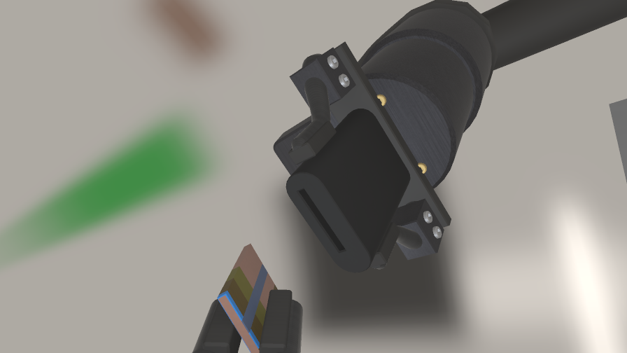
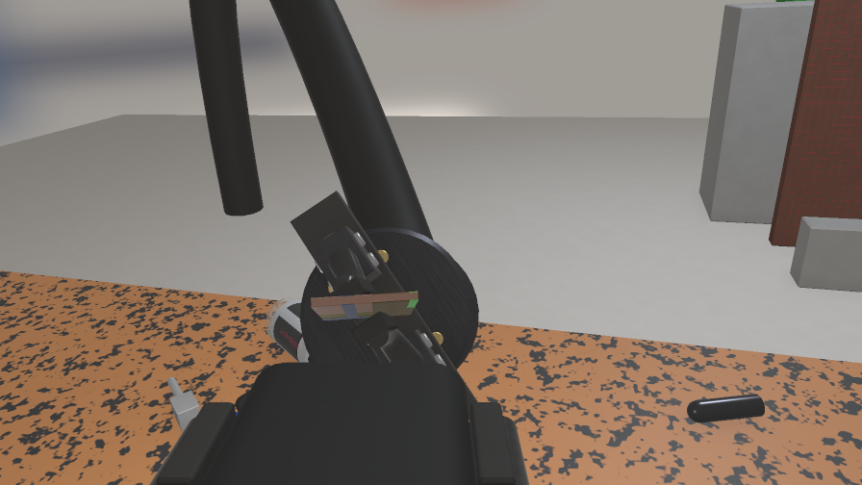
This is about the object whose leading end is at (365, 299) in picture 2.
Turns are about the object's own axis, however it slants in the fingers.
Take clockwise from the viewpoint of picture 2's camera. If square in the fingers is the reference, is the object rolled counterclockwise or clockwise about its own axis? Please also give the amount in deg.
30 degrees clockwise
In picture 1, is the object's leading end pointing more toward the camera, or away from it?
Away
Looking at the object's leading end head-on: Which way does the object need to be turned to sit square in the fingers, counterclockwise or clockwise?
Counterclockwise
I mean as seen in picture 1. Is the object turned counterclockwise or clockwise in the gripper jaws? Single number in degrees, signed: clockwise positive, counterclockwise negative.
-30
